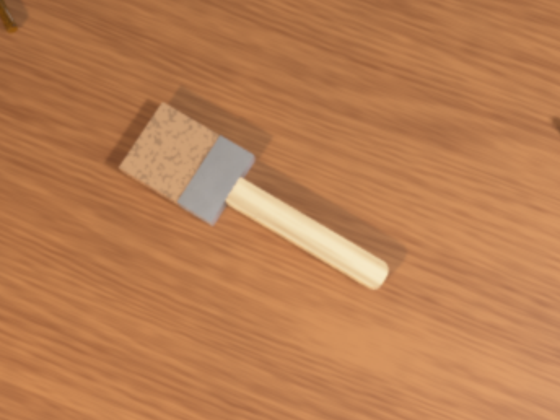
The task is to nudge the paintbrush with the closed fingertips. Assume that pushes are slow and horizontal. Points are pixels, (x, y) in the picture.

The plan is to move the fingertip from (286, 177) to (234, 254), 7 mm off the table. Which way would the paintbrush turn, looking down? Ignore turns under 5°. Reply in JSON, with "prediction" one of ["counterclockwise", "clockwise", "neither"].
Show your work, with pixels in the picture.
In the picture, it goes mostly down.
The center of mass is at (233, 190).
The push's line passes right of the center of mass.
Pushing down, right of the center of mass, turns it clockwise.
Answer: {"prediction": "clockwise"}
